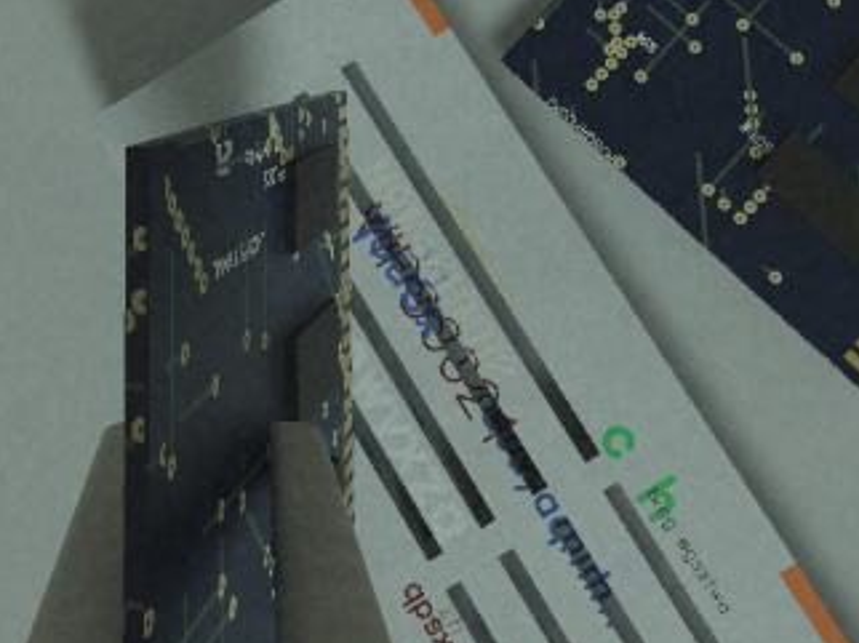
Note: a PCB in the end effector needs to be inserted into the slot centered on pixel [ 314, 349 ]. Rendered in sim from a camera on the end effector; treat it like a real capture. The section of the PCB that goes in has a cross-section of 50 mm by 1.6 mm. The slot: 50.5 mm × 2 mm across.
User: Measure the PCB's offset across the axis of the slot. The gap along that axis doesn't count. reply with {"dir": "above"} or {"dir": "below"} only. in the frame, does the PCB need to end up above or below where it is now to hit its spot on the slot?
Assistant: {"dir": "below"}
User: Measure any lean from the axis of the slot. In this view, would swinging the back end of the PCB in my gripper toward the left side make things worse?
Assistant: Yes
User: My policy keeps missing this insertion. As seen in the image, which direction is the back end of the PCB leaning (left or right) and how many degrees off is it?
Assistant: Left, 13 degrees
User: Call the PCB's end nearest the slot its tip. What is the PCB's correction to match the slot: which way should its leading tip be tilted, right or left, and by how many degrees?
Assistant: Left, 13 degrees
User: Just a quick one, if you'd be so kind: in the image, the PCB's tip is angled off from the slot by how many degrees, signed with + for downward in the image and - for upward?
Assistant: -2°
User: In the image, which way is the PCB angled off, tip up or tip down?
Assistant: Tip up
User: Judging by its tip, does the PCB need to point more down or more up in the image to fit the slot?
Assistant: down
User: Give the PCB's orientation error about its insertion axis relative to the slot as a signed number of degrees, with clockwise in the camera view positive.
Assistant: 32°
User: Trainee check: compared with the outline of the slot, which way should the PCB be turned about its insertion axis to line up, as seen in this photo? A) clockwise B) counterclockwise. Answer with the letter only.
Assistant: B
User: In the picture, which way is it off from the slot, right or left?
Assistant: right
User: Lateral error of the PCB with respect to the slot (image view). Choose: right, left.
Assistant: Right
